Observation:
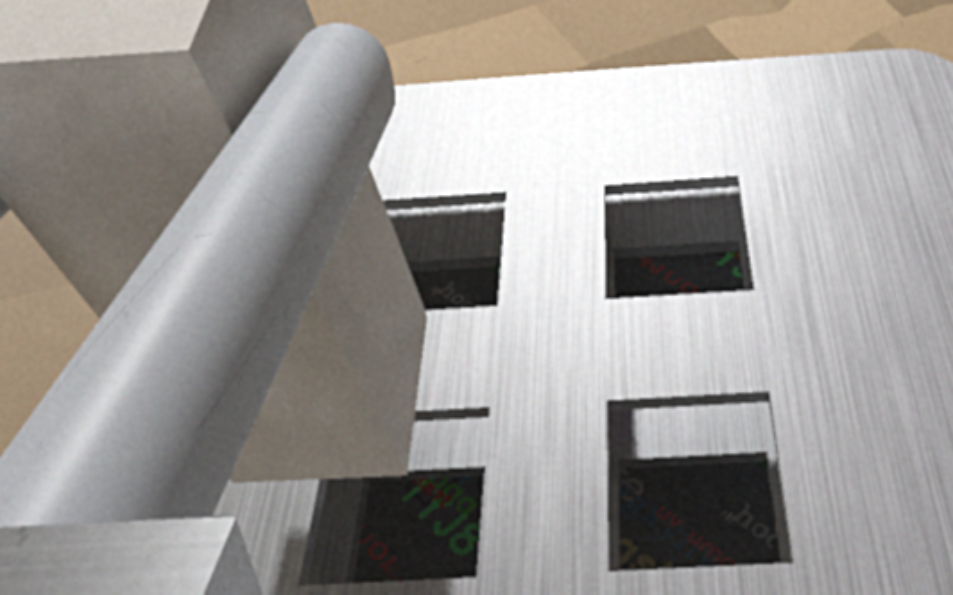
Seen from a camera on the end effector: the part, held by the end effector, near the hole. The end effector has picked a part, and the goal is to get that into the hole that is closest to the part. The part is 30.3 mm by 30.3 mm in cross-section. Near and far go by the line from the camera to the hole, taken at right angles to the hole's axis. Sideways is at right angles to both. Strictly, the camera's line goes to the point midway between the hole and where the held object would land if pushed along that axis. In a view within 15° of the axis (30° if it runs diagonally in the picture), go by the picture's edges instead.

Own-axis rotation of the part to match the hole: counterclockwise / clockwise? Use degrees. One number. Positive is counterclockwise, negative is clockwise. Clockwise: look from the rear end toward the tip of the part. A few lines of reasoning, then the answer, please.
Across its tip, its midline runs from [253, 399] to [417, 391]
Matched to the hole, that would run from [253, 399] to [417, 391]
So it's rolled about 0°
=> 0
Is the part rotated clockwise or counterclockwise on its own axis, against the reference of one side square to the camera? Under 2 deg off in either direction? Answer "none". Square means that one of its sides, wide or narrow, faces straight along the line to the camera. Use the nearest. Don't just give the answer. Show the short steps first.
Across its tip, its midline runs from [253, 399] to [417, 391]
Square to the camera, that would run from [257, 445] to [409, 348]
So it's rolled about 35° clockwise
=> clockwise
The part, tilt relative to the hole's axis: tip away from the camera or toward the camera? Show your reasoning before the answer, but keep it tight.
If it were straight, the part would be seen about 34° from end-on
It's seen about 33° from end-on
Its rear end leans 34 - 33 = 1° toward the camera, so its tip points away from the camera
=> away
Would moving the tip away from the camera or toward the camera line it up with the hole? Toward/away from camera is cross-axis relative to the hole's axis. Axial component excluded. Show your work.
Tip at [335, 395], hole at [399, 491]
Gap along the axis ≈ 22.6 mm
Pushed straight in, it lands at [367, 453]
Its miss has a component of 49.4 px away from the camera
Scale that way ≈ 4.61 px/mm
Offset = 49.4 / 4.61 = 10.7 mm
=> toward
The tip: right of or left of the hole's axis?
left
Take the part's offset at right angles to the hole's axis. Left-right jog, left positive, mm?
-1.9 mm
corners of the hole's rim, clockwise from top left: [332, 415], [490, 406], [476, 577], [297, 585]
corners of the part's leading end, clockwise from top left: [272, 325], [427, 317], [407, 475], [232, 483]
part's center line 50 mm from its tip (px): [244, 232]
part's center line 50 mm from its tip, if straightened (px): [242, 225]
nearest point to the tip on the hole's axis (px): [369, 434]
